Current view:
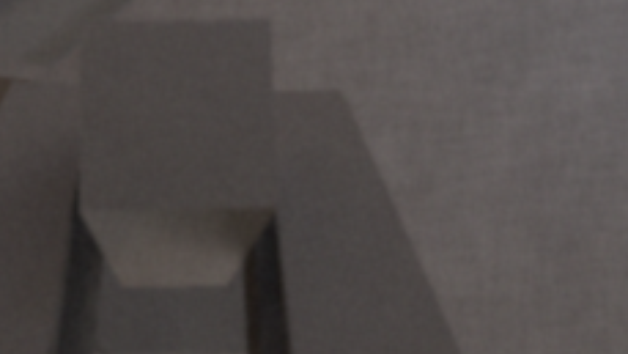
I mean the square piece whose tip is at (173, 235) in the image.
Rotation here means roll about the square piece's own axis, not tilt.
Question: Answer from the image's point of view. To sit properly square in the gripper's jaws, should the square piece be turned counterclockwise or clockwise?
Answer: Clockwise
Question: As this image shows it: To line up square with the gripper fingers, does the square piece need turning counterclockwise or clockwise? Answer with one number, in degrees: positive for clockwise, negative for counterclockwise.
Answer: 2
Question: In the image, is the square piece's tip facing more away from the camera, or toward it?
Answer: Away
